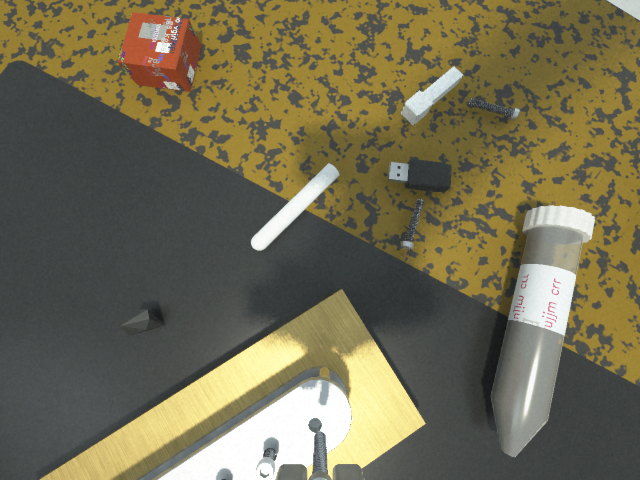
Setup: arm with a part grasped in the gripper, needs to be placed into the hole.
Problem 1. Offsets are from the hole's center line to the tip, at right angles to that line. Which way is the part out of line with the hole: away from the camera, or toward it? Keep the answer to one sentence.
It is out of line toward the camera.
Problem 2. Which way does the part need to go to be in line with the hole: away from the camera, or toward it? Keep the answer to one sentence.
It needs to go away from the camera.
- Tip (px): (320,437)
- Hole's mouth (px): (315,425)
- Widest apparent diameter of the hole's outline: 15 px
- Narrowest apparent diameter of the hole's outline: 14 px
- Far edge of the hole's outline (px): (314,432)
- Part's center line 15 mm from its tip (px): (320,458)
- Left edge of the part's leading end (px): (313,437)
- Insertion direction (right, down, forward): [0.00, 0.18, 0.98]
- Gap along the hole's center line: 19.2 mm
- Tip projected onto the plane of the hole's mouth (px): (320,417)
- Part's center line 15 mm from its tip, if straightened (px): (320,458)
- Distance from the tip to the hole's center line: 4.1 mm
